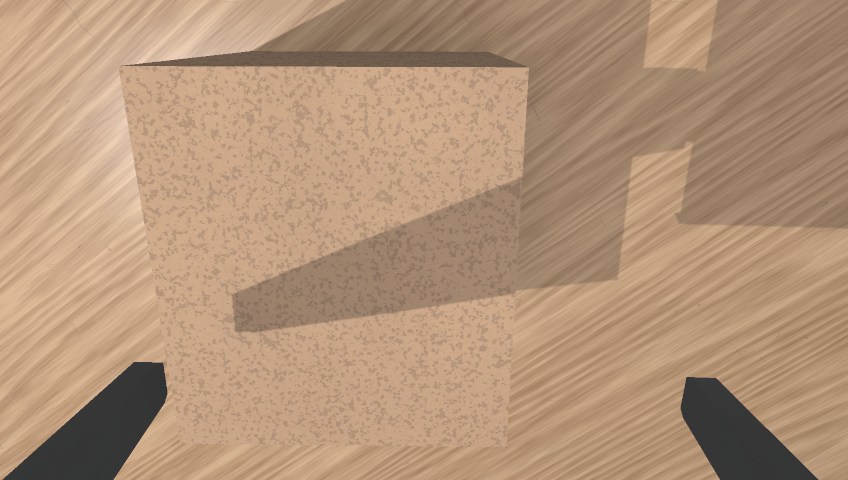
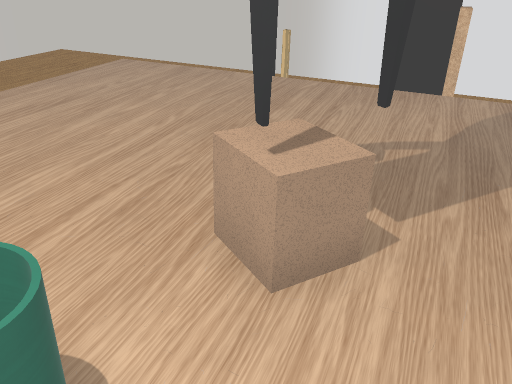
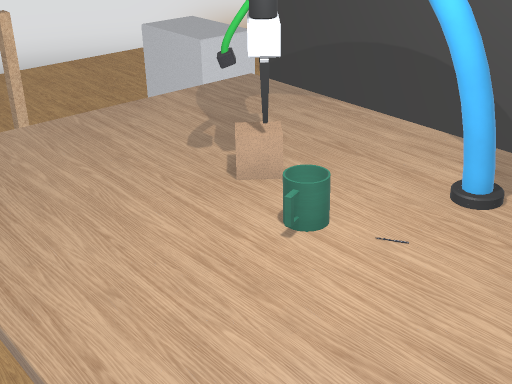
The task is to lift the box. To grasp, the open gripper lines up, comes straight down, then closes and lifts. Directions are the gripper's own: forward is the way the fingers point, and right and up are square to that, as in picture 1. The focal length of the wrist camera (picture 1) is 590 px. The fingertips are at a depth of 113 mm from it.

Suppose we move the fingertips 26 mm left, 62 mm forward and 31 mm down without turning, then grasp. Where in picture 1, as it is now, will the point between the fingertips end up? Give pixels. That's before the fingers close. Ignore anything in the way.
(340, 355)

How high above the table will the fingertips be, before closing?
47 mm

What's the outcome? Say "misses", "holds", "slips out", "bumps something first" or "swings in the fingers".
holds

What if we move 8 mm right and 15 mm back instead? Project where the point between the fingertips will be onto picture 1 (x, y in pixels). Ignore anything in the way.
(468, 437)

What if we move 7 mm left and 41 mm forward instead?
(399, 293)

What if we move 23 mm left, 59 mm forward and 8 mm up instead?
(344, 239)

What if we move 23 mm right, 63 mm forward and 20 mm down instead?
(501, 325)

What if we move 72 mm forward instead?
(427, 252)
